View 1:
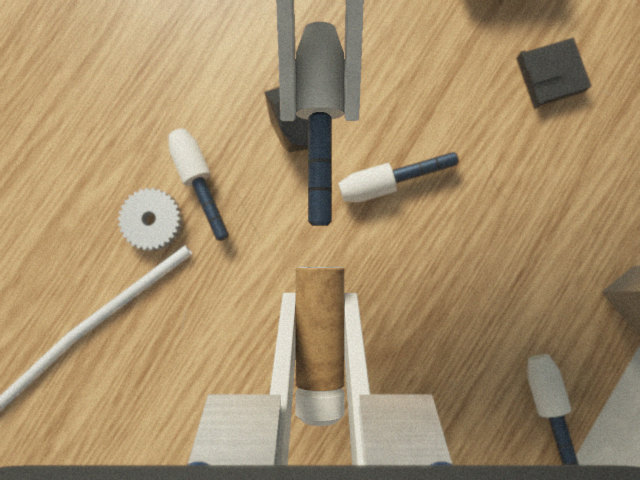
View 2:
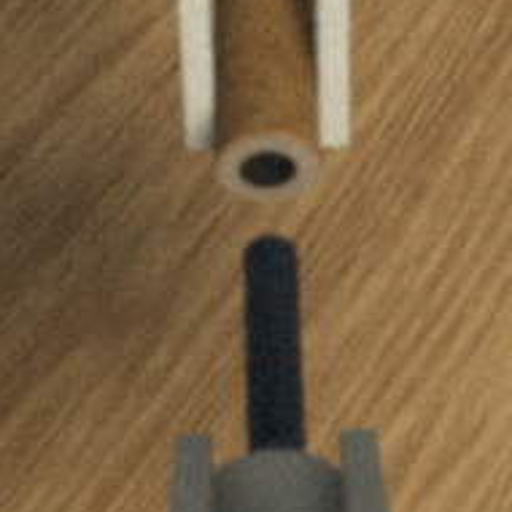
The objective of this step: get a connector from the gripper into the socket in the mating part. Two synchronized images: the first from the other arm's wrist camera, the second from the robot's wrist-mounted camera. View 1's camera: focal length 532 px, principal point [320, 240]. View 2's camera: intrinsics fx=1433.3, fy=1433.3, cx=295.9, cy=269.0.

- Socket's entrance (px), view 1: [319, 267]
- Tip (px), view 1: [320, 225]
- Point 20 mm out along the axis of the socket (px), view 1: [319, 192]
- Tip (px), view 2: [270, 245]
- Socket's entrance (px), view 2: [268, 169]
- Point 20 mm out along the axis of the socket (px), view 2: [272, 308]
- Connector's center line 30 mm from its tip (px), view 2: [277, 479]
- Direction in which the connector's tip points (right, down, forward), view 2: [-0.04, -0.82, 0.58]
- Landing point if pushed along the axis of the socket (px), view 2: [268, 169]
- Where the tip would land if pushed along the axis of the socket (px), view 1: [320, 267]

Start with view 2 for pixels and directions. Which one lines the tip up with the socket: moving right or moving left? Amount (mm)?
0.0 mm
